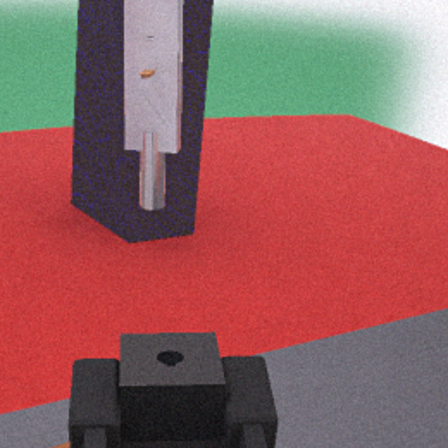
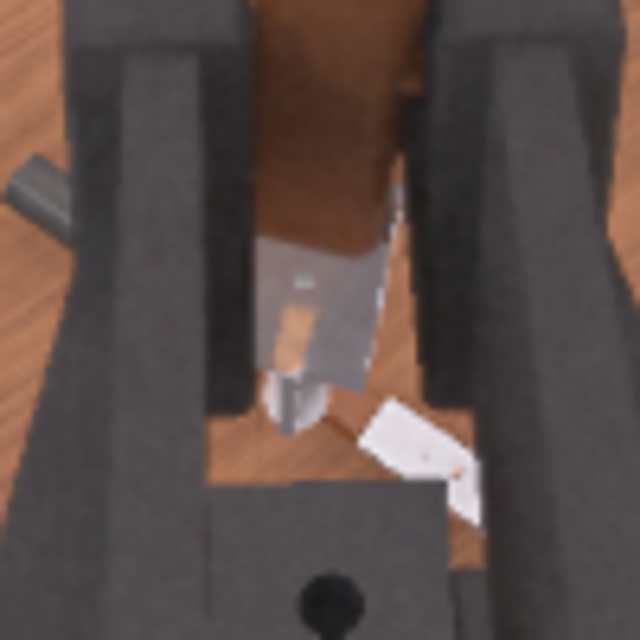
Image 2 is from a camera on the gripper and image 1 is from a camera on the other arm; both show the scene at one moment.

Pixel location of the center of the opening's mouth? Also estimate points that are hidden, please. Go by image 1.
[170, 357]
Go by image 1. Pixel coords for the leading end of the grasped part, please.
[152, 205]
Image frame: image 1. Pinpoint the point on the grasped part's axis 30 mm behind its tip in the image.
[153, 9]
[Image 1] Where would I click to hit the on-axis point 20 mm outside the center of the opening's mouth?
[170, 236]
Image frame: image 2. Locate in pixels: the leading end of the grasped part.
[295, 398]
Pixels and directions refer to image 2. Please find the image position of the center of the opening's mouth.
[331, 605]
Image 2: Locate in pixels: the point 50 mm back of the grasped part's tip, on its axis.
[332, 67]
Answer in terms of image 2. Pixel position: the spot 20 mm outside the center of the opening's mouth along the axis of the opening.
[340, 525]
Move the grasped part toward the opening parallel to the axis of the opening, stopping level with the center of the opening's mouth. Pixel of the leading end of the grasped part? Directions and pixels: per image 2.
[289, 501]
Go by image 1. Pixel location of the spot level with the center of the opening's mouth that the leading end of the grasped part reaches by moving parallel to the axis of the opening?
[153, 336]
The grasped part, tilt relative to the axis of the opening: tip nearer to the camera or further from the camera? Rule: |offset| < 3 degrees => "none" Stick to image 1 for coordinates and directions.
none
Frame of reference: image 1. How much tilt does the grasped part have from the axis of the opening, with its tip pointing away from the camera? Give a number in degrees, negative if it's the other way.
+1
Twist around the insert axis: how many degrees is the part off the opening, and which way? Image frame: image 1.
16°, clockwise
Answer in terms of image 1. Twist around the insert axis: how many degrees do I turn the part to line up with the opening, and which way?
16°, counterclockwise
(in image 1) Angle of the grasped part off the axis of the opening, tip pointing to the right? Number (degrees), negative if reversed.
-1
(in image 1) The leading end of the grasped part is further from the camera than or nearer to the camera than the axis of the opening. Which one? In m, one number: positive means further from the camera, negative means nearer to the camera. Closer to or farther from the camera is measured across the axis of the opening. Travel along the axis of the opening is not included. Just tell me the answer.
+0.007
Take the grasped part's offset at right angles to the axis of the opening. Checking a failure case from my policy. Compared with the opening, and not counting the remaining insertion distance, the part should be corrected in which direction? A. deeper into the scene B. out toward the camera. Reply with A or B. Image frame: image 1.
B
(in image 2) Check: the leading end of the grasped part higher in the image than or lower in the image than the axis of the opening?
Higher
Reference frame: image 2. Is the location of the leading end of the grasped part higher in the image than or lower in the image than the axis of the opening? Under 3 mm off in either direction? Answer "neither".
Higher
